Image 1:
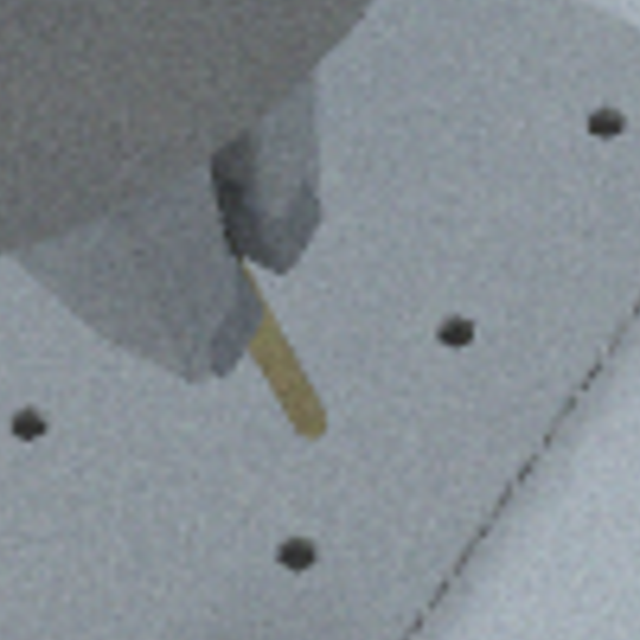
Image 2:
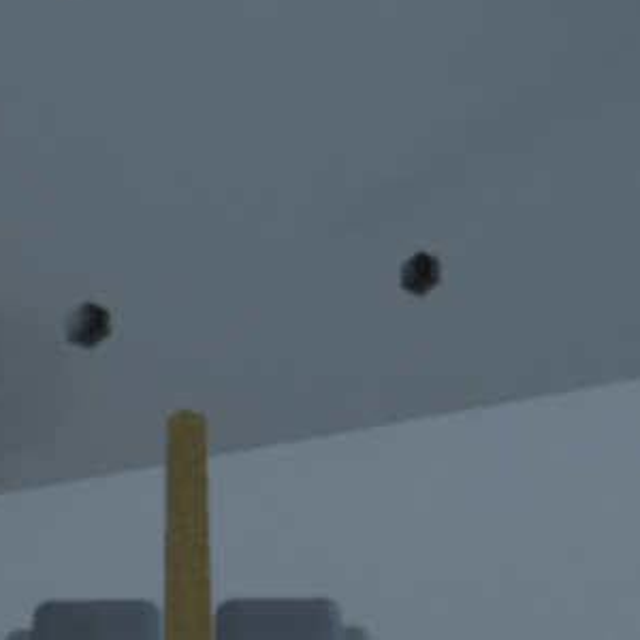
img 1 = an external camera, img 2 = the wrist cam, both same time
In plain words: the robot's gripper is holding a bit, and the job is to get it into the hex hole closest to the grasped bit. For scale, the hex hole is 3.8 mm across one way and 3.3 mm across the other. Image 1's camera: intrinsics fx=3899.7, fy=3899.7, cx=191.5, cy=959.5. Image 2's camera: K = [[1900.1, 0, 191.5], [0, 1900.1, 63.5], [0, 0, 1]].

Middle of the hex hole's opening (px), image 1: (297, 553)
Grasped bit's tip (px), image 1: (312, 424)
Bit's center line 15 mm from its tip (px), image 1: (277, 361)
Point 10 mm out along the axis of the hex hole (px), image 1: (293, 486)
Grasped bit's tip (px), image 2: (186, 427)
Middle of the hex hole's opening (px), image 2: (88, 326)
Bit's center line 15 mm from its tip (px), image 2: (187, 537)
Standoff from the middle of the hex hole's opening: 17 mm
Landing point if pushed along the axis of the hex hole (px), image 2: (113, 335)
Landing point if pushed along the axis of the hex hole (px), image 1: (318, 542)
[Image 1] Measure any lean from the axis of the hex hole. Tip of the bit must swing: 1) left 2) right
1
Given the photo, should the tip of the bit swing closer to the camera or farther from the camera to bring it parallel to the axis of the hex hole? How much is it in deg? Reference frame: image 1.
16° closer
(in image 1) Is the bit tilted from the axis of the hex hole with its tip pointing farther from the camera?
Yes
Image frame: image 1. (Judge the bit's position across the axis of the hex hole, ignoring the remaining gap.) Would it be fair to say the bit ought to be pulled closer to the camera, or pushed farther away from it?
pulled
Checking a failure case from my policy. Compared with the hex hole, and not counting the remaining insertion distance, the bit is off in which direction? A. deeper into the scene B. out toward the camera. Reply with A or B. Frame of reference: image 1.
A
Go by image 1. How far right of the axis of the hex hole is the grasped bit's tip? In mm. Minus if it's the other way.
2
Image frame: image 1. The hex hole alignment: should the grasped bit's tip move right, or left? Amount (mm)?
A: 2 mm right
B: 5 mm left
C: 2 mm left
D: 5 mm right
C
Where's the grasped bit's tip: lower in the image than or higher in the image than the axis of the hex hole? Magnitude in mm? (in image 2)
1 mm lower
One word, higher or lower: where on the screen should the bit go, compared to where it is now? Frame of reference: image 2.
higher
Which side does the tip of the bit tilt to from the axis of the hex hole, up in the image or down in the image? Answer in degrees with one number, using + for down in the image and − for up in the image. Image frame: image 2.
-1
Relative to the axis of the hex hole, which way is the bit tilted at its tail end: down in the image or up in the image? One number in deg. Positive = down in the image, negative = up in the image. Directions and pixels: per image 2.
1
